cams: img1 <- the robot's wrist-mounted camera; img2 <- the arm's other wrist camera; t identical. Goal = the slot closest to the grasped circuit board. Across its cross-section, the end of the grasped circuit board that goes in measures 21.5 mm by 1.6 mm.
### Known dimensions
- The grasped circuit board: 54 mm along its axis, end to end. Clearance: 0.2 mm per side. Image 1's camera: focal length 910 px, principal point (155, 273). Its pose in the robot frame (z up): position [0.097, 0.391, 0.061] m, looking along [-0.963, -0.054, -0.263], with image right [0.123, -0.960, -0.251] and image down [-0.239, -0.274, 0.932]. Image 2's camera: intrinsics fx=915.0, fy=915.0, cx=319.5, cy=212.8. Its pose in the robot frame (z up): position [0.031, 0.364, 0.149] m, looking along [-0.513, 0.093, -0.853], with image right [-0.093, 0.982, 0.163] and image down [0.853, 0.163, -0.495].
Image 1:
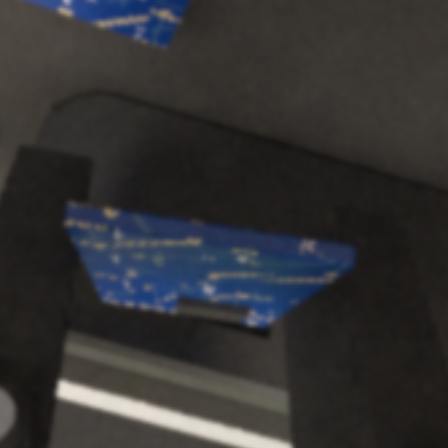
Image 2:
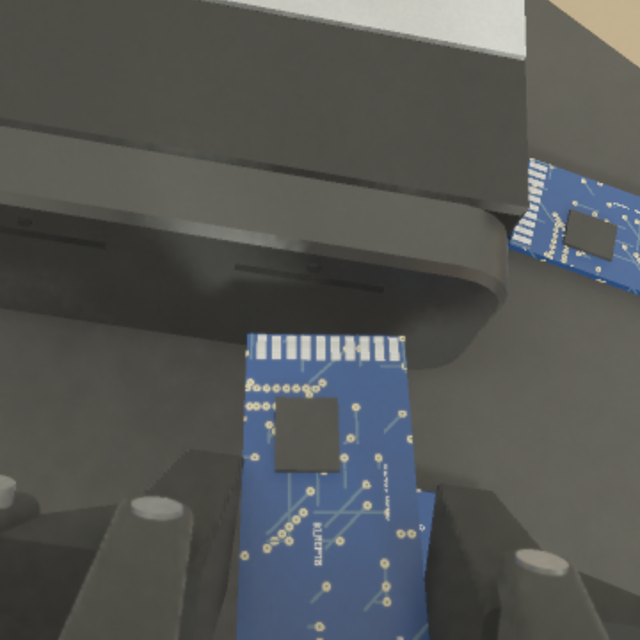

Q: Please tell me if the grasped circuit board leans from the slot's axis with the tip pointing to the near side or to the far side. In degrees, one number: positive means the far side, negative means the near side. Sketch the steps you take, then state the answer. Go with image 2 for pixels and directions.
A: If it were straight, the grasped circuit board would be seen about 67° from end-on
It's seen about 60° from end-on
Its rear end leans 67 - 60 = 7° to the near side, so its tip points to the far side
=> 7
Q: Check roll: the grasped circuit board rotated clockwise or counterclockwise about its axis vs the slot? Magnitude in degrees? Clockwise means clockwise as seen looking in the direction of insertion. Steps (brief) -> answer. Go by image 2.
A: Across its tip, its midline runs from (247, 335) to (403, 337)
Matched to the slot, that would run from (247, 331) to (401, 342)
So it's rolled about 6° counterclockwise
=> 6 degrees counterclockwise
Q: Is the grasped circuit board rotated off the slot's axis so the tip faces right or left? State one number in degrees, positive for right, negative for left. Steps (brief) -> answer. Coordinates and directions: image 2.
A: Tip at (325, 336)
30 mm back along its center line: (330, 559)
If it were straight, that would be at (303, 565)
The difference has a component of 26.2 px right
At about 8.37 px/mm, that's 26.2 / 8.37 = 3.1 mm
Its rear end leans asin(3.1 / 30) = 6° that way, so its tip points left
=> -6
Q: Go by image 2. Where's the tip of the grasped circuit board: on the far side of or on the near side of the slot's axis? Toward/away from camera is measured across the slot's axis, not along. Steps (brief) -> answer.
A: Image 2: tip at (325, 336), slot at (309, 278)
Image 1: tip at (184, 308), slot at (197, 312)
Let g be the gap along the axis, d the offset away from image 2's camera, and s the offset to the right in image 2
s ≈ 3.1 mm
In image 2 it looks 7.7 mm out along the axis: 0.89 g + 0.45 d - 0.01 s = 7.7
In image 1 it looks -0.6 mm out along the axis: 0.26 g + 0.82 d - 0.51 s = -0.6
Solving: g = 9.6 mm, d = -1.9 mm
=> near side
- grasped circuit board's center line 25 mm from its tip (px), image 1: (192, 284)
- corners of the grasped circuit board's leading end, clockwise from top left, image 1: (105, 289), (266, 314), (264, 326), (103, 301)
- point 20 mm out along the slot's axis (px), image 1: (224, 280)
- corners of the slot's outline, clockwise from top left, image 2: (235, 263), (385, 287), (381, 293), (234, 269)
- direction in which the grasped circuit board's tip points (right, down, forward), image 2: [-0.02, -0.79, 0.61]
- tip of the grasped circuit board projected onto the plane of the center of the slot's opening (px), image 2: (331, 275)
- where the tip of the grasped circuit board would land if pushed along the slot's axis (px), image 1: (174, 321)
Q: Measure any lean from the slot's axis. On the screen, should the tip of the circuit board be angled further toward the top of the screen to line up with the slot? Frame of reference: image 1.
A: No
